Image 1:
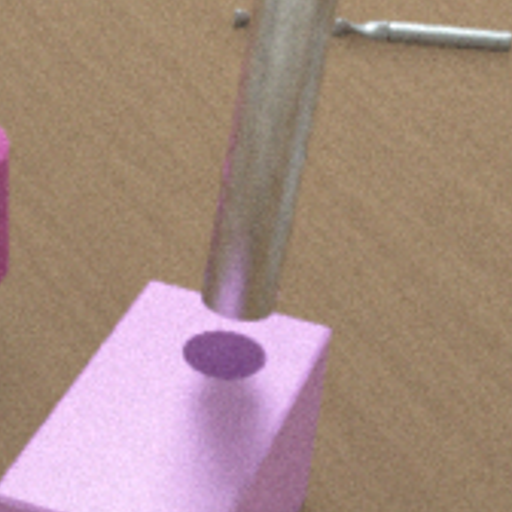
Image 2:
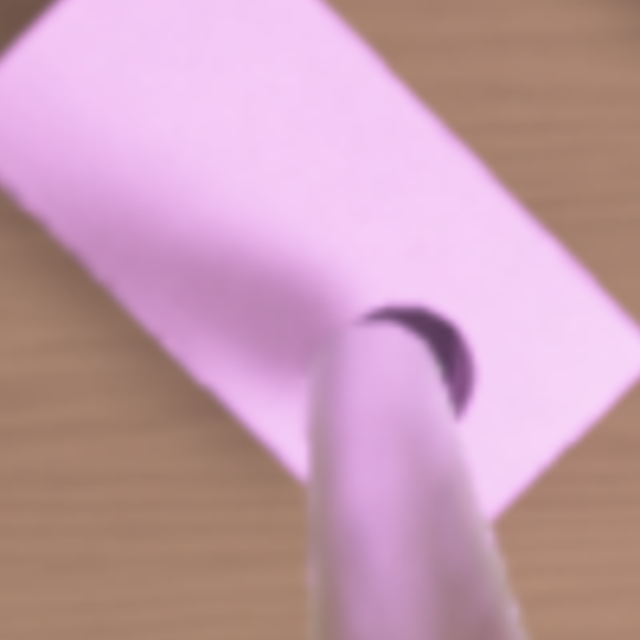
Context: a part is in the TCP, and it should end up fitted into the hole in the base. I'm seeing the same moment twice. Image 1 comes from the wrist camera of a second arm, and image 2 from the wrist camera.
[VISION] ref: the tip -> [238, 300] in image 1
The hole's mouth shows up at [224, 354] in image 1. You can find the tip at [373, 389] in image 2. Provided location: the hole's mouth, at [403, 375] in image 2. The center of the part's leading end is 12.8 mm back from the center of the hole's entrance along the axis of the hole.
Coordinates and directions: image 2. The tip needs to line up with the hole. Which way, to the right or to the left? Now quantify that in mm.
right, 3 mm

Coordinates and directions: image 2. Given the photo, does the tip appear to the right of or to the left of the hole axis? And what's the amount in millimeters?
left, 3 mm

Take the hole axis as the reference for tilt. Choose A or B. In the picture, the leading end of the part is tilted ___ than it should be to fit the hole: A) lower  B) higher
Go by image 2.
B

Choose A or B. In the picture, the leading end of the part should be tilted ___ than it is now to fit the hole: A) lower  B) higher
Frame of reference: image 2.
A

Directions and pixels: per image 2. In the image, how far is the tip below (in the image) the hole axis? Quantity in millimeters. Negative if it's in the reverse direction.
-1
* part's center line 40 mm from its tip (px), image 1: [282, 72]
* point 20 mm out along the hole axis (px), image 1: [236, 251]
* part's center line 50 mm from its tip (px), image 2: [399, 545]
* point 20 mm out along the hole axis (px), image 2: [415, 406]
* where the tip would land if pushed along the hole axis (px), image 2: [368, 370]
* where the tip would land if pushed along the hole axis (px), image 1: [230, 366]
